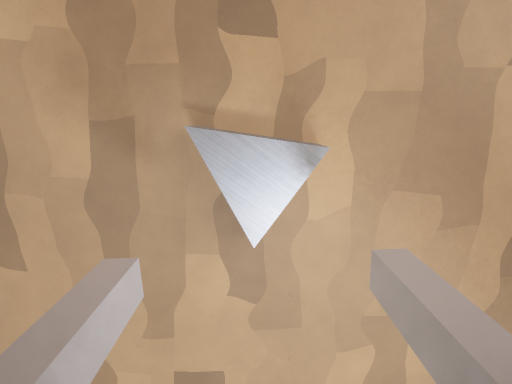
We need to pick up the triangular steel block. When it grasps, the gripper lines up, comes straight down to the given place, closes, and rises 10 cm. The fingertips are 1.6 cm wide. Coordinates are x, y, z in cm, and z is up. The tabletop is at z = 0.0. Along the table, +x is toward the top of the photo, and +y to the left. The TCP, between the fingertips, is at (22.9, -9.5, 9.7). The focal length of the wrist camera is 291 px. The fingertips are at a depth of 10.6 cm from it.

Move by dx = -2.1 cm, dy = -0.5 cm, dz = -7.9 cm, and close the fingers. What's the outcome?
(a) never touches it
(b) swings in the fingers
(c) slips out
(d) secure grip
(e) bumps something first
c

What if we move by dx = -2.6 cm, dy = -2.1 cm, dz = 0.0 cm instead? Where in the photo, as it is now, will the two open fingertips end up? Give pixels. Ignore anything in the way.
(201, 336) and (416, 329)

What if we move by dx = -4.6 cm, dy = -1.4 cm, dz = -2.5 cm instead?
(197, 336) and (369, 330)

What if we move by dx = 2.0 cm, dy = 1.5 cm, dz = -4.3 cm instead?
(139, 194) and (308, 188)

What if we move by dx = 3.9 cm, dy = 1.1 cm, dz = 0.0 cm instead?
(98, 170) and (349, 162)
